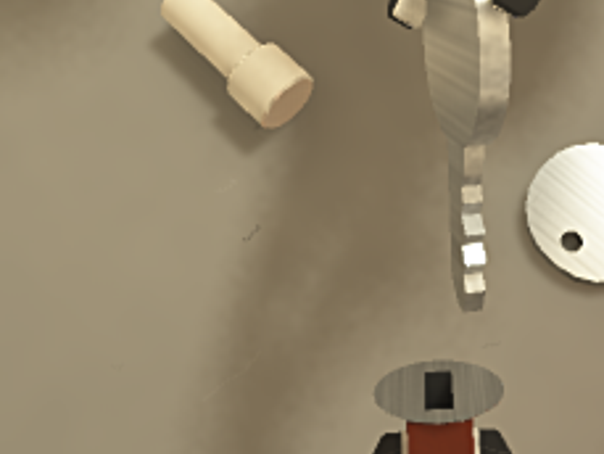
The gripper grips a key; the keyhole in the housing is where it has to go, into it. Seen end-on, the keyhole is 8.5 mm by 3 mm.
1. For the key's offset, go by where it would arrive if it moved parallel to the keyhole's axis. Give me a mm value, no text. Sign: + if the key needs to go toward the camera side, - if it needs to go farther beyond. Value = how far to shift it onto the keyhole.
15.8
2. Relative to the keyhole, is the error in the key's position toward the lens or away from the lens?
Away from the lens
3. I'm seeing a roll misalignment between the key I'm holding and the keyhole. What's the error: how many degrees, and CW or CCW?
14° CCW
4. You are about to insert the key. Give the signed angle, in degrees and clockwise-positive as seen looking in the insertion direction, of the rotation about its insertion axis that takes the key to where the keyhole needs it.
+14°
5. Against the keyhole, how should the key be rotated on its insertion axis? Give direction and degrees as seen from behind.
Clockwise 14°
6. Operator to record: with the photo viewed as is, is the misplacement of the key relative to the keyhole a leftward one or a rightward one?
Rightward
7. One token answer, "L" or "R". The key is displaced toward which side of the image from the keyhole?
R
